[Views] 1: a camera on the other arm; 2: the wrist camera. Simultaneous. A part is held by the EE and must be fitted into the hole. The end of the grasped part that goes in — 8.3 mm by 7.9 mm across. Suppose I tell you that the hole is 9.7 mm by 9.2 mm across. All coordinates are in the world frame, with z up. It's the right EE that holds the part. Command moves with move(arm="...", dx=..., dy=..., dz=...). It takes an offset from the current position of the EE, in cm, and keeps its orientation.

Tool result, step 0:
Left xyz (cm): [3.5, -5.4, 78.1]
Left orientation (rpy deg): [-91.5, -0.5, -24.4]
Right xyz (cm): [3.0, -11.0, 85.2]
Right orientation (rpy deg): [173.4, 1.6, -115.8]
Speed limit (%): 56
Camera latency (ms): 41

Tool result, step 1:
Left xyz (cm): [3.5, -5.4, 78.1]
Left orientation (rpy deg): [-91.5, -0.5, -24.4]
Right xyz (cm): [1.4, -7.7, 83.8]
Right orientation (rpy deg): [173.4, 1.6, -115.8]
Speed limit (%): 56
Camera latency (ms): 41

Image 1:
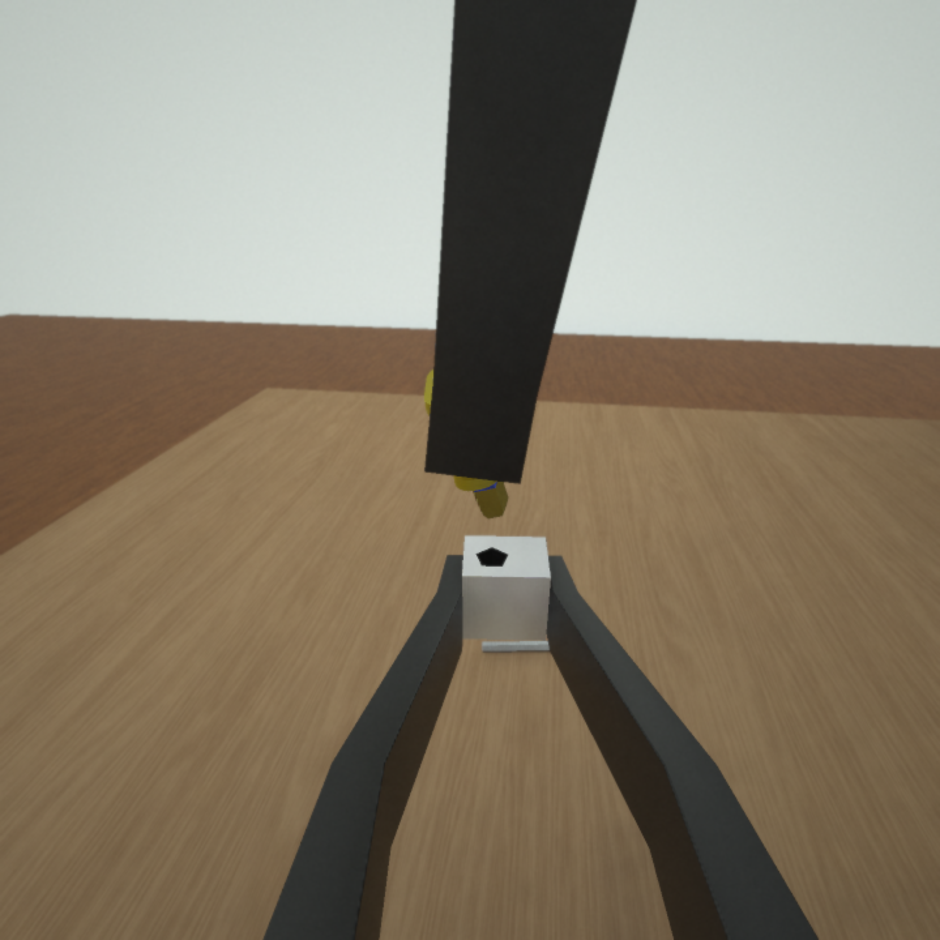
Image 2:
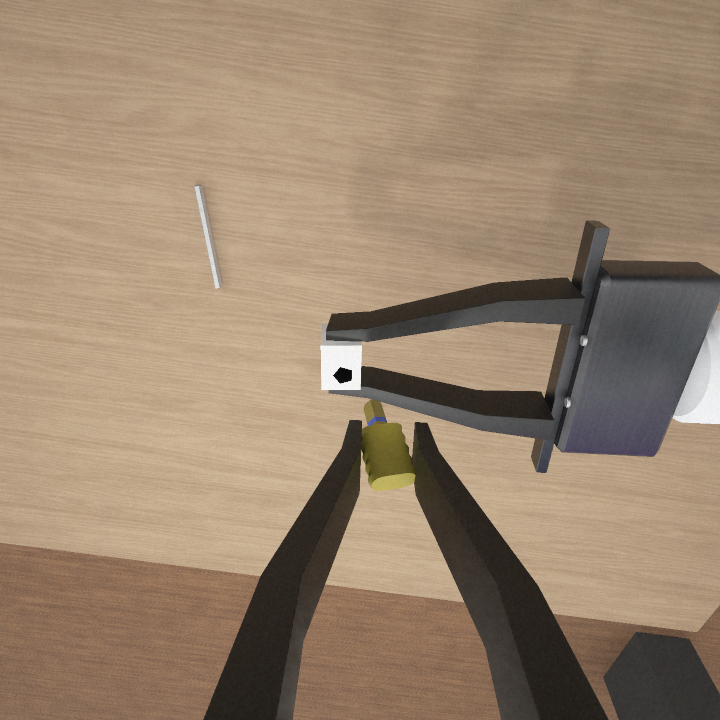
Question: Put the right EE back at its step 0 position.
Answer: move(arm="right", dx=1.6, dy=-3.3, dz=1.4)

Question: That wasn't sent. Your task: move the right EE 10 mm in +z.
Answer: move(arm="right", dx=0.0, dy=0.0, dz=1.0)
